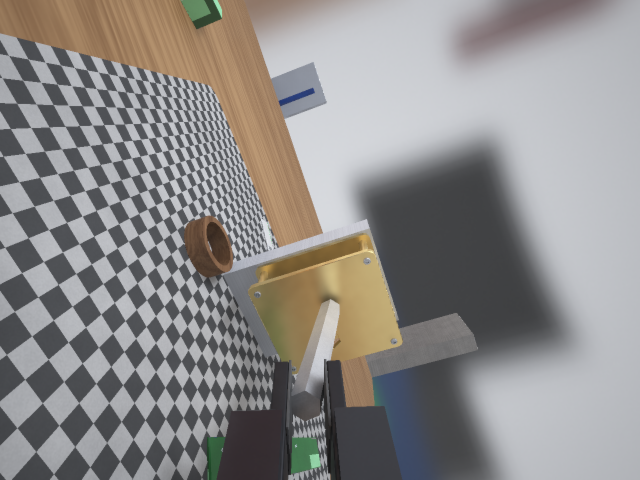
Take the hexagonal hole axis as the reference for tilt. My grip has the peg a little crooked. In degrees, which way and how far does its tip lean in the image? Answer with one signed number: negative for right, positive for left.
-6°
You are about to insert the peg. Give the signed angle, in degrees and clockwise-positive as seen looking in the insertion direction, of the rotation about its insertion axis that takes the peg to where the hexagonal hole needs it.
-20°
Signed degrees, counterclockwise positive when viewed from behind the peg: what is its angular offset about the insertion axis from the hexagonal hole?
-20
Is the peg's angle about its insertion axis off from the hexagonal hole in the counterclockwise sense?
No.
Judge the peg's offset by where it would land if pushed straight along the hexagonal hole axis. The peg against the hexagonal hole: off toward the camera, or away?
toward the camera
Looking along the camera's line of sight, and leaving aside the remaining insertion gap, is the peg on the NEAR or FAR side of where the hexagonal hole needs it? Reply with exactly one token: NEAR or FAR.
NEAR
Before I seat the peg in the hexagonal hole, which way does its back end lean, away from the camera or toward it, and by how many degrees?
Toward the camera, by 11 degrees.
